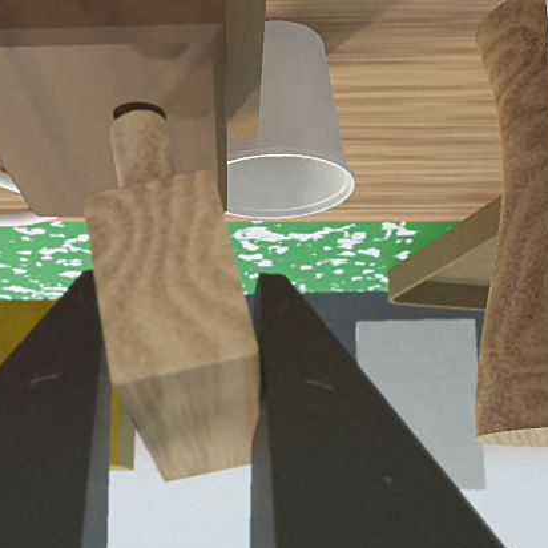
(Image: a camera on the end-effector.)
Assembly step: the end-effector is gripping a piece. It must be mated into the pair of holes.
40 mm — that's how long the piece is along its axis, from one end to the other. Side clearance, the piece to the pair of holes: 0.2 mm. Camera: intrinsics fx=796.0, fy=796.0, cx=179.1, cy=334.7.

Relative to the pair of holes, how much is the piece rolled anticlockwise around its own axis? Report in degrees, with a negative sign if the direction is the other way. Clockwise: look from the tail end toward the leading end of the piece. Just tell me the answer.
+2
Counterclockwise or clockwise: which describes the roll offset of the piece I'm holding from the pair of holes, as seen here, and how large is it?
Counterclockwise, 2°.
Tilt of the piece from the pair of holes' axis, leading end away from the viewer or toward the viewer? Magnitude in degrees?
away, 14°
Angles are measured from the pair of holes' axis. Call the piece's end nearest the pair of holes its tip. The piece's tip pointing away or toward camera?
away
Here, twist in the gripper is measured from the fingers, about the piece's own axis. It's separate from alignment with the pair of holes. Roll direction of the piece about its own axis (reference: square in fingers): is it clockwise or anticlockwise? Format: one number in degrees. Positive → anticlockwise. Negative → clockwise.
+7
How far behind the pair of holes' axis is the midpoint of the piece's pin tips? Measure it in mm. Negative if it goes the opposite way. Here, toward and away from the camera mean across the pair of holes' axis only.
-10.1
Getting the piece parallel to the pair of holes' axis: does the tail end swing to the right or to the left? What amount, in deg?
left, 11°
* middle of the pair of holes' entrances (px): (146, 147)
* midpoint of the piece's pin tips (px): (148, 173)
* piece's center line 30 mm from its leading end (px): (187, 358)
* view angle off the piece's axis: 52°
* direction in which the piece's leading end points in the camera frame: [-0.18, -0.88, 0.44]
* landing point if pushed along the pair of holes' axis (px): (150, 116)
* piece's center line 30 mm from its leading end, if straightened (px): (143, 377)
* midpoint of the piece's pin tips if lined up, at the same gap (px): (145, 200)
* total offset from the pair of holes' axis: 10.1 mm
